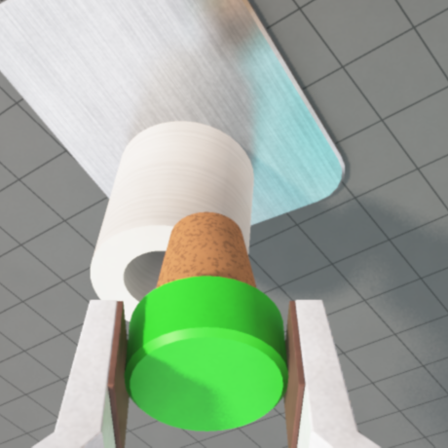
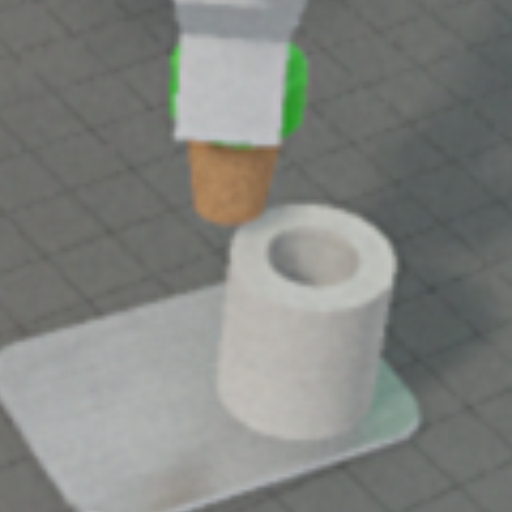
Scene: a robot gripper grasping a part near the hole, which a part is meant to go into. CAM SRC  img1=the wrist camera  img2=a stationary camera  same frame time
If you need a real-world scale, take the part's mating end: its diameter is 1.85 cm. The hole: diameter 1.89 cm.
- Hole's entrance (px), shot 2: (313, 256)
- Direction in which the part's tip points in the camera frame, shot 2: [-0.08, 0.78, 0.63]
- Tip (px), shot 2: (229, 205)
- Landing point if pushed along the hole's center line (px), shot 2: (227, 221)
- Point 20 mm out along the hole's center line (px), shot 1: (153, 361)
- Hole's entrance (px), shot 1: (167, 282)
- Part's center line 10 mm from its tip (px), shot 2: (232, 163)
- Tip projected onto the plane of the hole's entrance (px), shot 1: (208, 224)

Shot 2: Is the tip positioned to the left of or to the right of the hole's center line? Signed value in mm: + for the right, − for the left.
-17.8

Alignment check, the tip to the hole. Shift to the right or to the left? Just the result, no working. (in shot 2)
Right

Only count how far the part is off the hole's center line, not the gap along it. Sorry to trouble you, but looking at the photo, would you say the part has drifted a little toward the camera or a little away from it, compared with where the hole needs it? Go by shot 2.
away

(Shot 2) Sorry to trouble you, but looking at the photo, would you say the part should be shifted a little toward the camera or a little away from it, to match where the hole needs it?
toward
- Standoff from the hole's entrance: 4.1 mm

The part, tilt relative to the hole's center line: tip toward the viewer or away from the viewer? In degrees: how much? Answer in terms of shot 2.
5° toward
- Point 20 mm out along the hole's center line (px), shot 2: (324, 176)
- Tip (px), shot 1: (206, 239)
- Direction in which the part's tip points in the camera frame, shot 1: [0.00, -0.61, 0.79]

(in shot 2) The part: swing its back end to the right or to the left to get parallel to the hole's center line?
Right

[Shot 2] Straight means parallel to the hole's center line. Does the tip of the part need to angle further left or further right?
Further left
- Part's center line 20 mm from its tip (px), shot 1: (206, 320)
